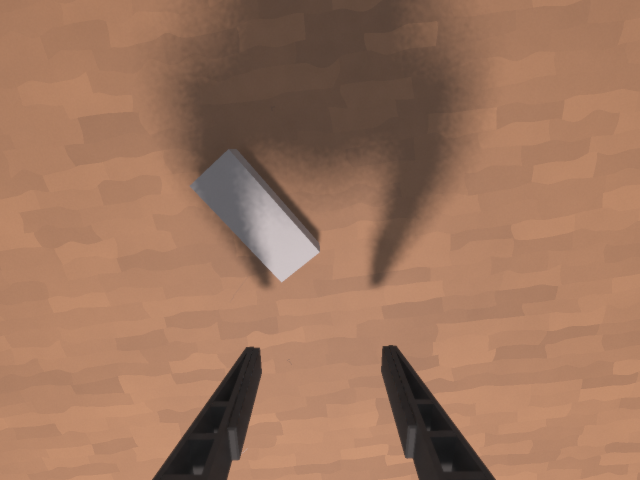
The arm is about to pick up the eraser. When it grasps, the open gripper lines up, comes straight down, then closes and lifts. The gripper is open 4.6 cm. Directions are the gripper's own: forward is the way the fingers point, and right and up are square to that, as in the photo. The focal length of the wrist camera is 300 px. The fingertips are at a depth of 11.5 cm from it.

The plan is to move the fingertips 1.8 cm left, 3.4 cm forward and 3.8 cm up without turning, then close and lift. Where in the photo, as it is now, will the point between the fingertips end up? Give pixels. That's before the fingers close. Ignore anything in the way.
[281, 238]

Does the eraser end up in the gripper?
Yes.
